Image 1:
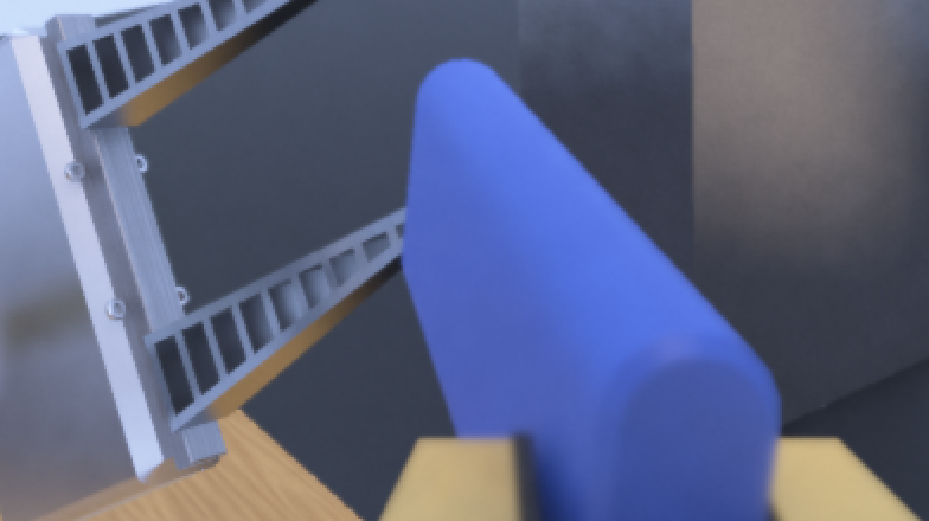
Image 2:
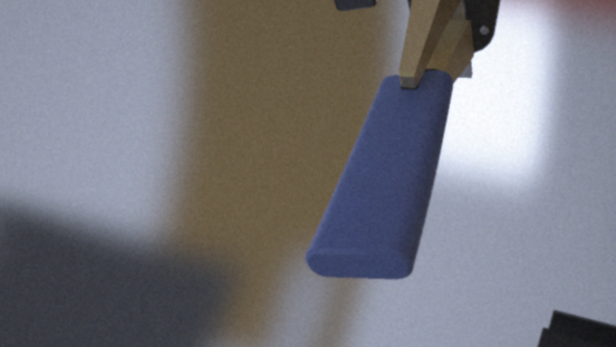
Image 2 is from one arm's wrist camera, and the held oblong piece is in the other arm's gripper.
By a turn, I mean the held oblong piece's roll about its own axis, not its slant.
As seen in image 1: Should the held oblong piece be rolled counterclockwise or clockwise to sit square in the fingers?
Counterclockwise
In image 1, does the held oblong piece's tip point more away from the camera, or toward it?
Away
